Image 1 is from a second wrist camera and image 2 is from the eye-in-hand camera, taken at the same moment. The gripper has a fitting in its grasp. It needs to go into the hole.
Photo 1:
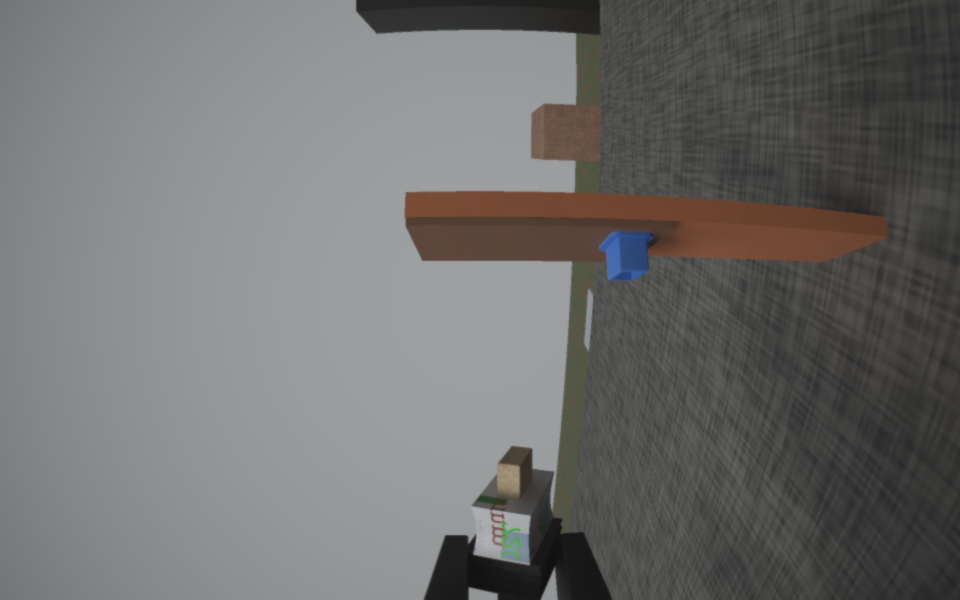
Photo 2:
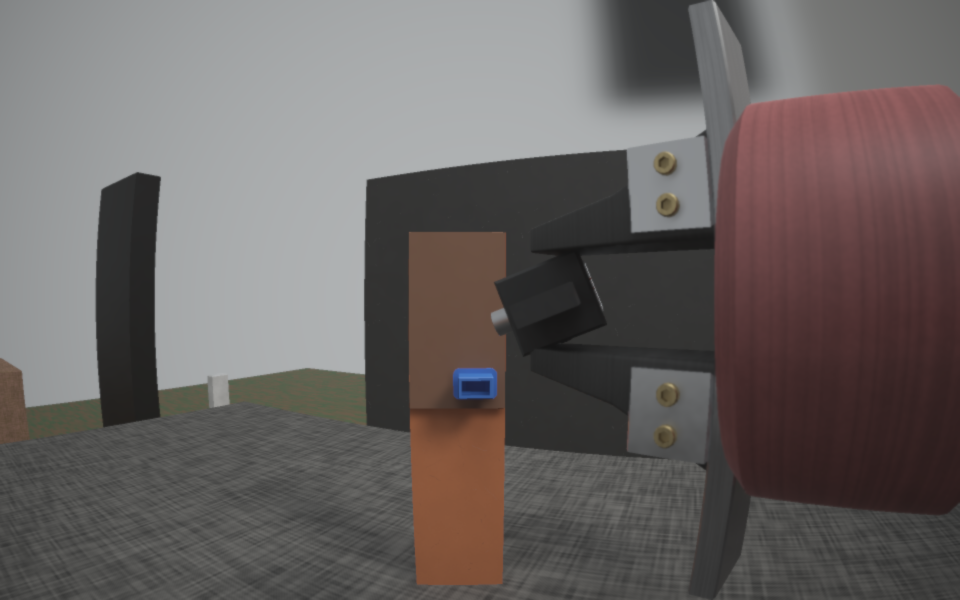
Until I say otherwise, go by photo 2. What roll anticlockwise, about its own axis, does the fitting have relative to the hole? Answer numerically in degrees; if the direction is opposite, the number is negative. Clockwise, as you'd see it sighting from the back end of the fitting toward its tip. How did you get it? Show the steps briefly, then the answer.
Across its tip, its midline runs from (557,291) to (563,306)
Matched to the hole, that would run from (560,290) to (560,307)
So it's rolled about 22° anticlockwise
Final answer: +22
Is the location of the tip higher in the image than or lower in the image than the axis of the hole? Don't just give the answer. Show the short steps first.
Tip at (560,299), hole at (475,388)
Gap along the axis ≈ 45.7 mm
Pushed straight in, it lands at (536,299)
Its miss has a component of 88.9 px toward the top of the picture
Scale that way ≈ 2.59 px/mm
Offset = 88.9 / 2.59 = 34.3 mm
Final answer: Higher
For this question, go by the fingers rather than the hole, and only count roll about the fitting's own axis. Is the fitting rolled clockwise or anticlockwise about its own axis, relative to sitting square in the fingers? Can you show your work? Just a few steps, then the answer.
Across its tip, its midline runs from (557,291) to (563,306)
Square in the fingers, that would run from (560,290) to (560,307)
So it's rolled about 21° anticlockwise
Final answer: Anticlockwise
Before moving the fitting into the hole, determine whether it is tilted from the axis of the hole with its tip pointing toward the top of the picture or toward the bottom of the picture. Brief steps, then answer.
Tip at (560,299)
30 mm back along its center line: (550,302)
If it were straight, that would be at (586,298)
The difference has a component of 4.0 px toward the bottom of the picture
At about 4.32 px/mm, that's 4.0 / 4.32 = 0.9 mm
Its back end leans asin(0.9 / 30) = 2° that way, so its tip points toward the top of the picture
Final answer: Up
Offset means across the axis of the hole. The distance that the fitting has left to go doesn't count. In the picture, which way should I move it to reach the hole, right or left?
left
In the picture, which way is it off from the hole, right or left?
right
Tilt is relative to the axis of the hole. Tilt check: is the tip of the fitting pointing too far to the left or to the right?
right
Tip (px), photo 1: (515,455)
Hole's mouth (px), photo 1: (627,276)
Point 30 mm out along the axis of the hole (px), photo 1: (631,381)
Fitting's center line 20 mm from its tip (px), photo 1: (515,528)
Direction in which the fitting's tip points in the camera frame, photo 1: [-0.03, -0.99, -0.12]
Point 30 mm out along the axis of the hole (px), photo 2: (478,404)
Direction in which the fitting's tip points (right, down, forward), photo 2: [0.24, -0.03, 0.97]
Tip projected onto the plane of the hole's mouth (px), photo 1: (514,254)
